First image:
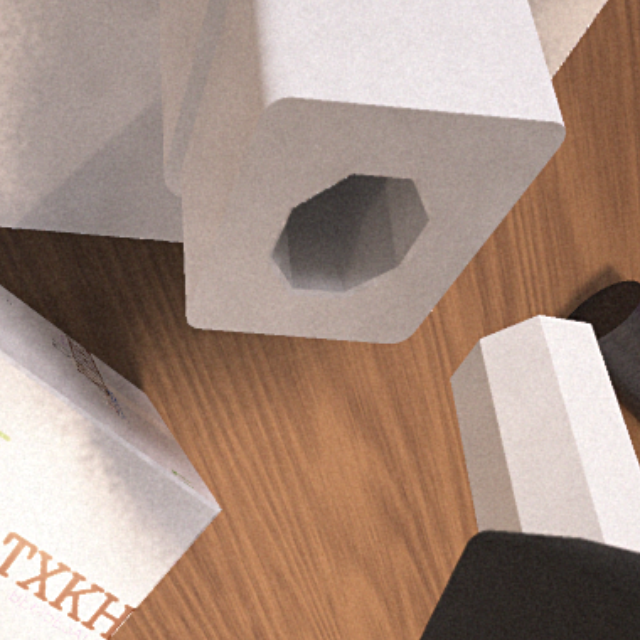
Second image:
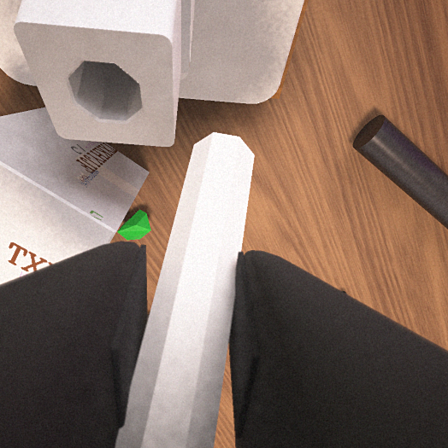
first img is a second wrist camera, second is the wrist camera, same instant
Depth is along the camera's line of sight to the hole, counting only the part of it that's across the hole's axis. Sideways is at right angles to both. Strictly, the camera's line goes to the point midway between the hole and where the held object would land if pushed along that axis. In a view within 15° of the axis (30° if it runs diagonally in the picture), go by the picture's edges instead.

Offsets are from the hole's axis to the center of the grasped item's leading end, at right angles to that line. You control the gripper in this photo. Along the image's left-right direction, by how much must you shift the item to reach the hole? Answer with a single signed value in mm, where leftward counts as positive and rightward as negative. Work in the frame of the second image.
+25 mm
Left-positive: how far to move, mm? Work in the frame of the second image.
25 mm
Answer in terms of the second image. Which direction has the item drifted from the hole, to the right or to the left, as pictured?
It has drifted to the right.
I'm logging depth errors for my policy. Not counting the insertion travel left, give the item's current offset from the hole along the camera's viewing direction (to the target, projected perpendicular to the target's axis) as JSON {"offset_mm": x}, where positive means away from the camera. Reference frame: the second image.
{"offset_mm": 7}
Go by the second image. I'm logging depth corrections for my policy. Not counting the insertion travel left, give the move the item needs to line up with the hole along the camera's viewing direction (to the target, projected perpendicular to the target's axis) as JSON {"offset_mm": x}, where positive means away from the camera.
{"offset_mm": -7}
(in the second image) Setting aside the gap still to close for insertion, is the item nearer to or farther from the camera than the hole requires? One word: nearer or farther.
farther
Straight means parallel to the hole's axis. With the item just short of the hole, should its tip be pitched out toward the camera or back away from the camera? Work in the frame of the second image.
Out toward the camera
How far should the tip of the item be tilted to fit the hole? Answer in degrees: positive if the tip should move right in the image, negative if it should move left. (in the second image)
-8°
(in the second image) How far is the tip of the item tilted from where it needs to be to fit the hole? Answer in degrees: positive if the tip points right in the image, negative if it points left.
+8°
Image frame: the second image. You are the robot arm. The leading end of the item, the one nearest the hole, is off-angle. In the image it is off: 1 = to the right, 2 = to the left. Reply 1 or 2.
1
